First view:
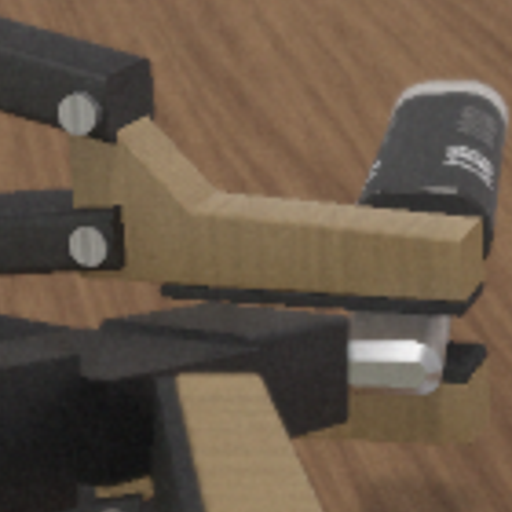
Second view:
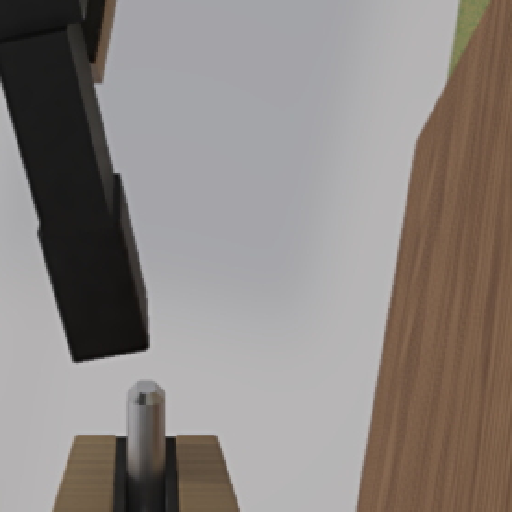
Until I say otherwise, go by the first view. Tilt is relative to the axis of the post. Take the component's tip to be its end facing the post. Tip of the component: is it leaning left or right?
Right.

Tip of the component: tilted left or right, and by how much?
Right by 24°

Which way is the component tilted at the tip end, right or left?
Right

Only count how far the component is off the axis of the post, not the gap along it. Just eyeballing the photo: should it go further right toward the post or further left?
It should go further right.

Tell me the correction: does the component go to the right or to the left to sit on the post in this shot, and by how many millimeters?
To the right, 10.0 millimeters

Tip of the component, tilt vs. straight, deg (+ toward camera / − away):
-3°

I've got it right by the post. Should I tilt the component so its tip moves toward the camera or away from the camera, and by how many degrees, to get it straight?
Tip toward the camera, 3°

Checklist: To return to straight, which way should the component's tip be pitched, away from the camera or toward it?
The tip should be pitched 3° toward the camera.

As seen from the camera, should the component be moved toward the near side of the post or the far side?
far

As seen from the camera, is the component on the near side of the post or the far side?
near

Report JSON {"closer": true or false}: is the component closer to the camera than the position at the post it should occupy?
{"closer": true}
